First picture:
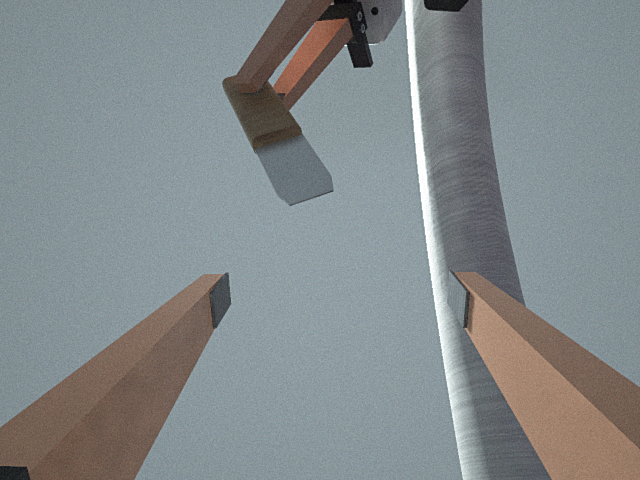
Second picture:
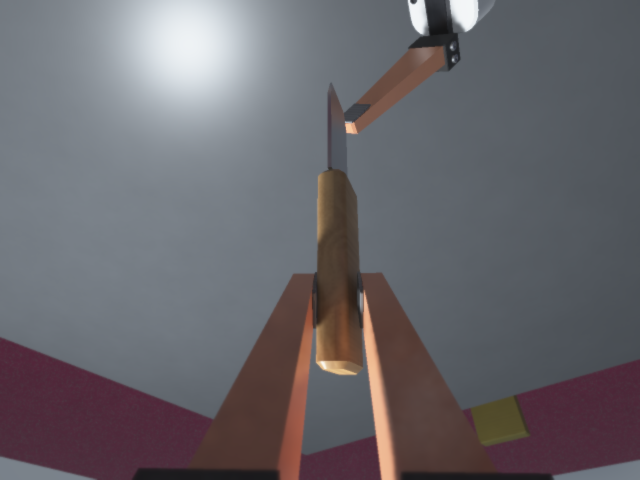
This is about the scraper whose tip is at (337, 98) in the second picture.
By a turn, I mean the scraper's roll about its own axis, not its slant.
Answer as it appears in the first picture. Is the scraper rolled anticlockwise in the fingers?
no

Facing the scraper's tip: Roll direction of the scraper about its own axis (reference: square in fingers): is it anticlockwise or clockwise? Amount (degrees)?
clockwise, 16°

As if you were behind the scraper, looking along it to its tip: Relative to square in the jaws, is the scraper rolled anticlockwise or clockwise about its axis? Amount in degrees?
anticlockwise, 16°

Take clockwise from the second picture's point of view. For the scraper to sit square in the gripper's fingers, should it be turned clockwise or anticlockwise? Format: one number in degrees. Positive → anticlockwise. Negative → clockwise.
-16
